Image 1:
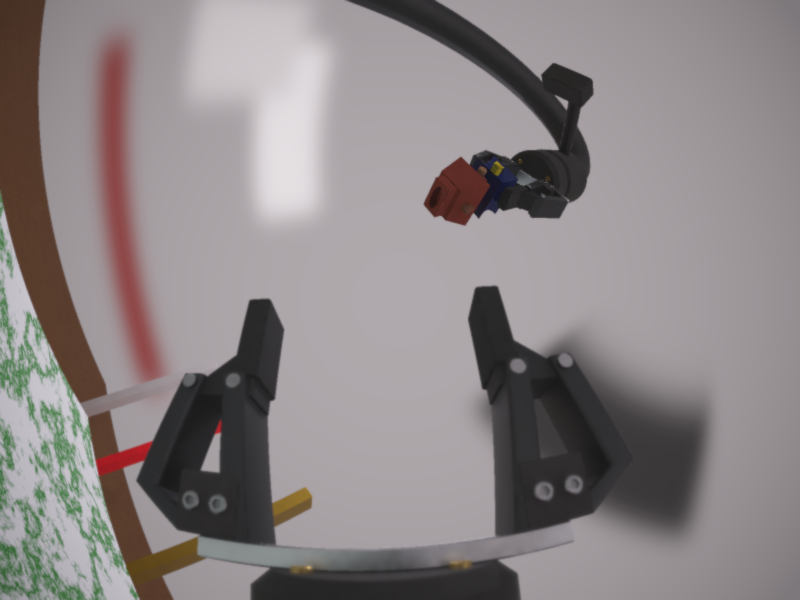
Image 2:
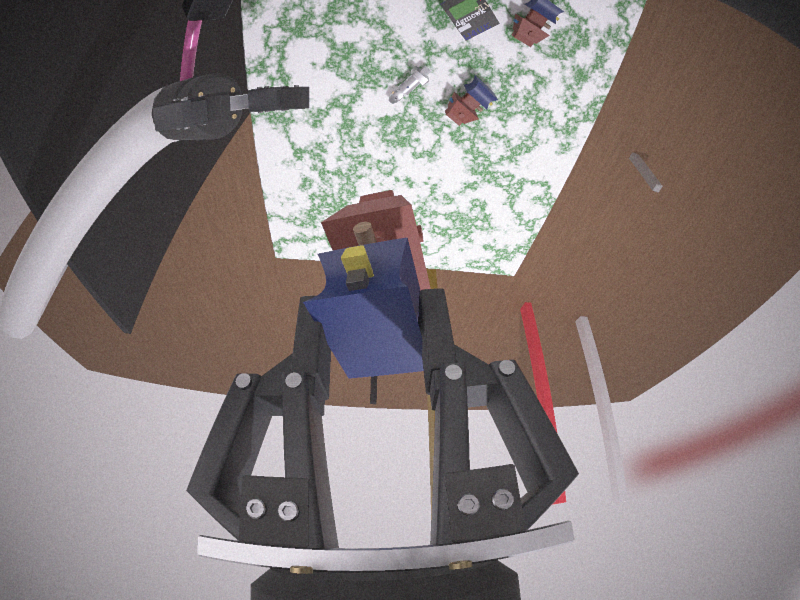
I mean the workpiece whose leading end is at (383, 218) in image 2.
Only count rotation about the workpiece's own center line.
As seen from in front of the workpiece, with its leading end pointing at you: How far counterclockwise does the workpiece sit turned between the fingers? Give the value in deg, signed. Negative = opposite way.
-11
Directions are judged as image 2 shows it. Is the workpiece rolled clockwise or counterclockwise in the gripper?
counterclockwise
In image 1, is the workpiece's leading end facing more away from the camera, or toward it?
toward
